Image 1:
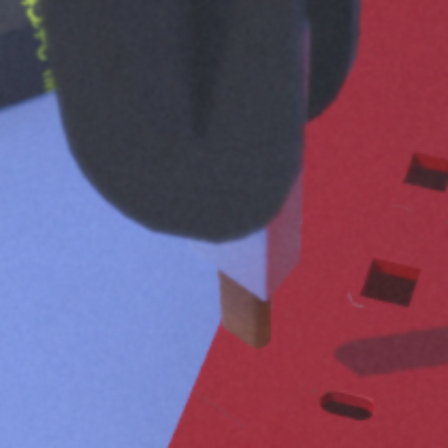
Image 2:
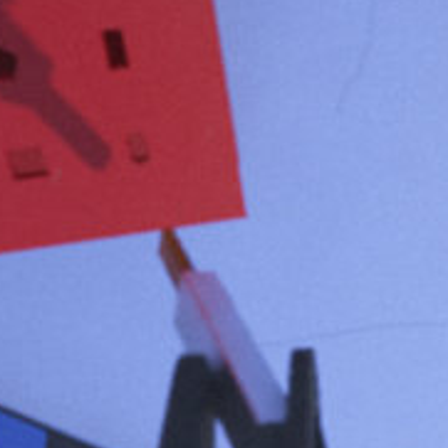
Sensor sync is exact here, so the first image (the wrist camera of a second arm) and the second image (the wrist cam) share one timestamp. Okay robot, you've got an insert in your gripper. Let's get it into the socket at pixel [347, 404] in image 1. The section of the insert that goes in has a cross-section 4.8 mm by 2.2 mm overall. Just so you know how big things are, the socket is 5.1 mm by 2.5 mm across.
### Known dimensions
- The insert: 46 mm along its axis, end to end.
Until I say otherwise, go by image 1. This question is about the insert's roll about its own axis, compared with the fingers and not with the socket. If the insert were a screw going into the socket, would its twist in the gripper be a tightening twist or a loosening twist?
It would be a tightening twist of 17 degrees.

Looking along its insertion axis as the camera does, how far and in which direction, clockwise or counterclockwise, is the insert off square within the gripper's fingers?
It's 17° clockwise off square in the fingers.

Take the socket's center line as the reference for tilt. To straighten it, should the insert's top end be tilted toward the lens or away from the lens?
Away from the lens, 15 degrees.

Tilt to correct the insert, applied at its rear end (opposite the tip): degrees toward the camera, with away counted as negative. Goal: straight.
-15°

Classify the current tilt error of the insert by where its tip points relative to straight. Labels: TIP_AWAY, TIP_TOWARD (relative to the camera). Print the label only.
TIP_AWAY

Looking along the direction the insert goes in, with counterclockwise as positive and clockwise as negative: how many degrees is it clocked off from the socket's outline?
-19°

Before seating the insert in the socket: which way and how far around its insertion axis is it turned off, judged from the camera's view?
clockwise 19°

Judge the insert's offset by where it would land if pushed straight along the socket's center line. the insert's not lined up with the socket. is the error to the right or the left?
to the left

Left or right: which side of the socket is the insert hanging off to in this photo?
left
